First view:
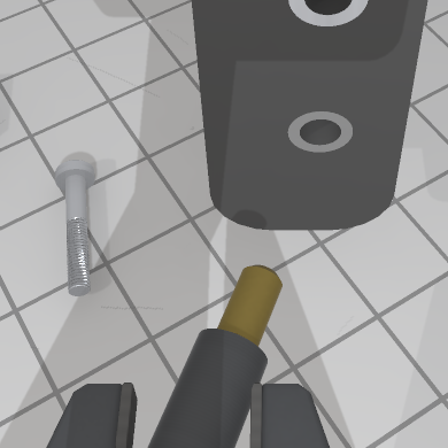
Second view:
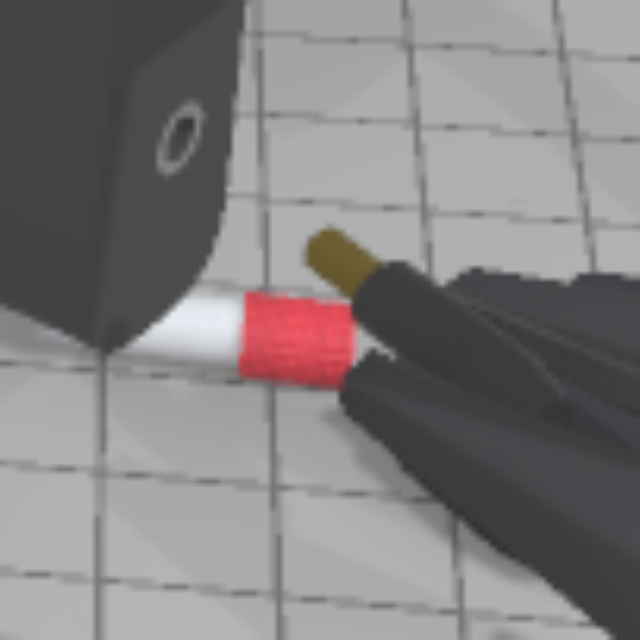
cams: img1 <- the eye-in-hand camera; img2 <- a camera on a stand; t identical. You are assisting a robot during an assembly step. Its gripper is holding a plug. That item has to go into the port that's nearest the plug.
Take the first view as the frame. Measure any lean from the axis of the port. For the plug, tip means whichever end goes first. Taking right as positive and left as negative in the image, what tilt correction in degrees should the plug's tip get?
-20°

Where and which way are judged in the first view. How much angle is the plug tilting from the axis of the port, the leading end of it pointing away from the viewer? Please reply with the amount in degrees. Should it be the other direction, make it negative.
1

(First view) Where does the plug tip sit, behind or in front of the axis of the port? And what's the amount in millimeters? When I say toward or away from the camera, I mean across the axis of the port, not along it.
0.1 mm behind
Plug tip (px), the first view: [264, 273]
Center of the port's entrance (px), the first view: [320, 132]
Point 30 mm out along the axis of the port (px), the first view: [328, 323]
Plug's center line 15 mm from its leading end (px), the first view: [220, 379]
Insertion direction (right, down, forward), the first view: [0.00, -0.76, 0.65]
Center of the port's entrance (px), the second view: [179, 138]
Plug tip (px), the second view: [318, 245]
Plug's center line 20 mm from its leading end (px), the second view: [439, 337]
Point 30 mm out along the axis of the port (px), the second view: [412, 235]
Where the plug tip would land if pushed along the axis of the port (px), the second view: [141, 170]
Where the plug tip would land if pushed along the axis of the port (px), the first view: [265, 133]

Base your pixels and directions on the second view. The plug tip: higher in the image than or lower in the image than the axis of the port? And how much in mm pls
5.1 mm lower

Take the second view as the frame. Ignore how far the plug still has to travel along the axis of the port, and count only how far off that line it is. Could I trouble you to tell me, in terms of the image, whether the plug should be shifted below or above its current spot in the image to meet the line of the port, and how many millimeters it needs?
Above, 5.1 mm
